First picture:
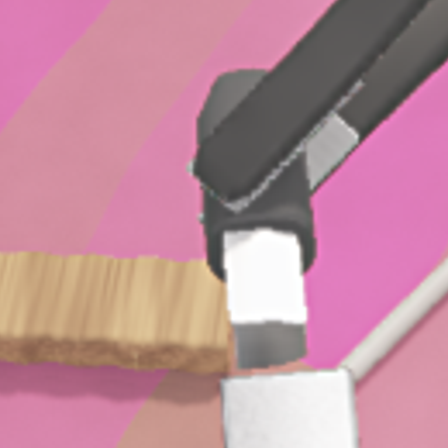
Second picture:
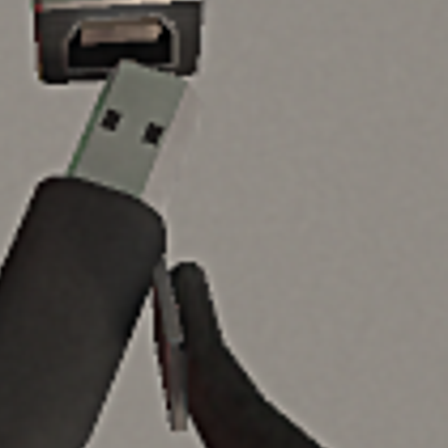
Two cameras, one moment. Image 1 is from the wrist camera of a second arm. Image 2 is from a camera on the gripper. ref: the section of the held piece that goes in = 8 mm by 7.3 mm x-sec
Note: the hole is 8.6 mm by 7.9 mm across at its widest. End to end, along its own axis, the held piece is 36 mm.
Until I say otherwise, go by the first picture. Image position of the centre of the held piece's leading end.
(270, 344)
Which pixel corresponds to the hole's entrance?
(286, 386)
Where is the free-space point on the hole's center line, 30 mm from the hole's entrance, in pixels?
(264, 103)
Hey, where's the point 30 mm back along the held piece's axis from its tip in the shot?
(249, 129)
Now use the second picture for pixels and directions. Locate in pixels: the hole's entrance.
(120, 43)
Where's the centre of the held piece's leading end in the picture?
(156, 88)
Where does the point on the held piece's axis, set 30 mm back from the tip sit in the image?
(20, 412)
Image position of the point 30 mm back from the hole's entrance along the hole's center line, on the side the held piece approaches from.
(150, 382)
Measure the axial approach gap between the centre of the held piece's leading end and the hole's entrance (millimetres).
3.8 mm
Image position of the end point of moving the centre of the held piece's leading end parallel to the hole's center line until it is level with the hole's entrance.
(152, 48)
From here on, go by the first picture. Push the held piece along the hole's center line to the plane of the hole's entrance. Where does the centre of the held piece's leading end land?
(273, 381)
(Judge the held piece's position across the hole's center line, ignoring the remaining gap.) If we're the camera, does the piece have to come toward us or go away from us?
away from us
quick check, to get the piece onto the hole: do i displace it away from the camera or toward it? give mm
away from the camera, 2.6 mm
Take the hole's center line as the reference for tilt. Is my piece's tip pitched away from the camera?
No.
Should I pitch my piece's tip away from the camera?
Yes.
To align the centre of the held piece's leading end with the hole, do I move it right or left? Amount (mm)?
right, 1.3 mm
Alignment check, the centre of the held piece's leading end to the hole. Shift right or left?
right
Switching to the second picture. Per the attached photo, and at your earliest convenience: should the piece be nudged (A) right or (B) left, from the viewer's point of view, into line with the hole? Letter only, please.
B
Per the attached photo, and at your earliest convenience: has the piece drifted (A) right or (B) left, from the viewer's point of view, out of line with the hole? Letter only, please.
A
